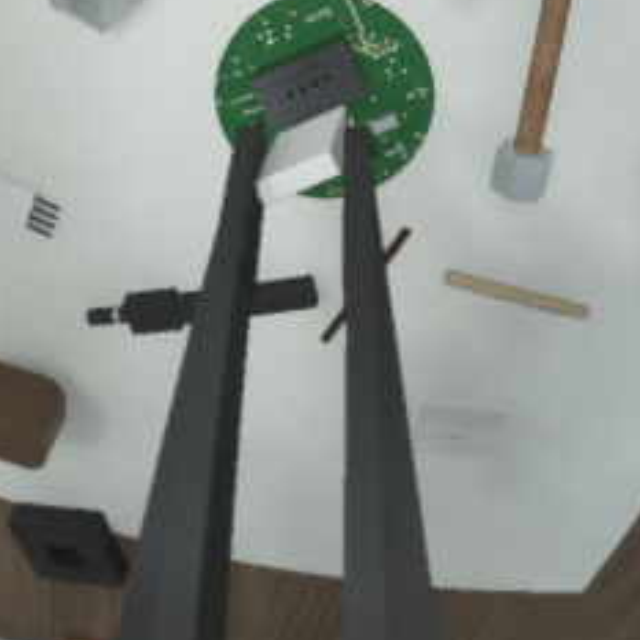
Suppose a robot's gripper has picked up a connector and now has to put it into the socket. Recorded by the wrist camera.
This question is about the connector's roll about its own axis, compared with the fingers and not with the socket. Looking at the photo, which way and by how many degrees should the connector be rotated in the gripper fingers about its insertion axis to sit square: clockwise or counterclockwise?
clockwise, 26.0°
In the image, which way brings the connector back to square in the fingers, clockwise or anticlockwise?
clockwise
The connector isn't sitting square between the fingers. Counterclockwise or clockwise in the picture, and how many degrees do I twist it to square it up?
Clockwise, 26.0°
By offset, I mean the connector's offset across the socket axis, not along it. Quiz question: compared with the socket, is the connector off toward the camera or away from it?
Toward it
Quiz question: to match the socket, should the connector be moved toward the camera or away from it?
Away from it
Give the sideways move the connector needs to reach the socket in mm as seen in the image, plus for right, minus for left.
-3.8 mm
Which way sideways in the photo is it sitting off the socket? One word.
right
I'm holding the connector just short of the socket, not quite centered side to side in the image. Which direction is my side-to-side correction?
Leftward.
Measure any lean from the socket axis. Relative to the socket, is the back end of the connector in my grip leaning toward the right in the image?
No
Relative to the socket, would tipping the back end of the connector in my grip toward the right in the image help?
Yes
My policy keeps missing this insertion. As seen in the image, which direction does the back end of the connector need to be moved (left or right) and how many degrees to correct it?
Right, 4.9 degrees
